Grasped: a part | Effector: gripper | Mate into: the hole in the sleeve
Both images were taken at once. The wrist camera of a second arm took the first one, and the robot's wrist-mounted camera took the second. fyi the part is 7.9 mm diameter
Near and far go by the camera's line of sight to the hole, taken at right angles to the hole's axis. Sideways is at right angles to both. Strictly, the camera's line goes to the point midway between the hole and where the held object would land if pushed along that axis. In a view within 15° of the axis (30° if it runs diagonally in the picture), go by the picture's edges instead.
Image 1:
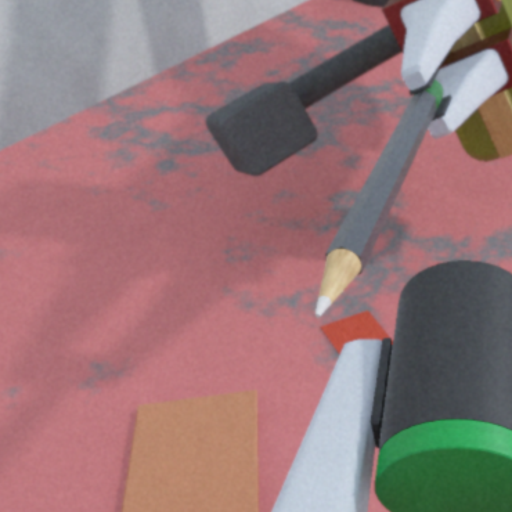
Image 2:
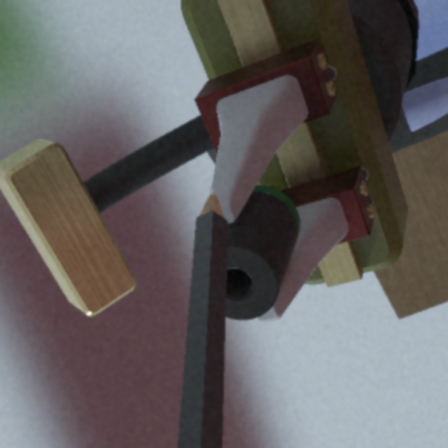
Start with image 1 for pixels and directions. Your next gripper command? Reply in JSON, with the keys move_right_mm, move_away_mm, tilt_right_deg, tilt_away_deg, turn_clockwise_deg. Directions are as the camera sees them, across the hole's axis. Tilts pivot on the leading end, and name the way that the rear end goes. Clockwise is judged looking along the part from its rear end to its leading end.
{"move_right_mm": 24.6, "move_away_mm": -11.9, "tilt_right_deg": -8, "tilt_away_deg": -10, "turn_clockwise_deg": 0}
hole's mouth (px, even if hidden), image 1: (466, 307)
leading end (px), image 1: (317, 315)
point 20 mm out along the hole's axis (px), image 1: (469, 227)
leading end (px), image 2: (213, 190)
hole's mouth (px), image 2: (235, 284)
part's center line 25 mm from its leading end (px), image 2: (210, 246)
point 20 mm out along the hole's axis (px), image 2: (217, 328)
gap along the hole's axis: 4 mm
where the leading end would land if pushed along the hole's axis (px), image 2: (217, 181)
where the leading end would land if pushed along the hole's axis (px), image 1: (313, 334)
